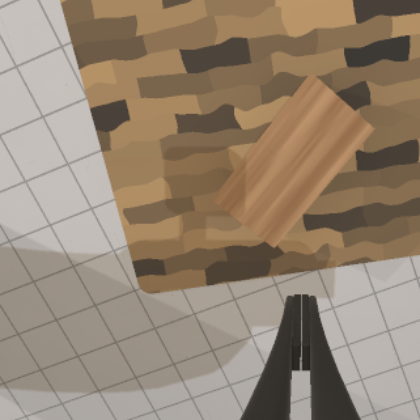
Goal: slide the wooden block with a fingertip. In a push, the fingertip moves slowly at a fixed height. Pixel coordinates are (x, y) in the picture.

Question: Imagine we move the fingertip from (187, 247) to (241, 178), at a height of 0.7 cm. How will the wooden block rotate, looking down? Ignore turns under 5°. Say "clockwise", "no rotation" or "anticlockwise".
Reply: clockwise

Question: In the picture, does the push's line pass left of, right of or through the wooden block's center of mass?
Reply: Left of it

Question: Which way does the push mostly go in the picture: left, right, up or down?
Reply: up
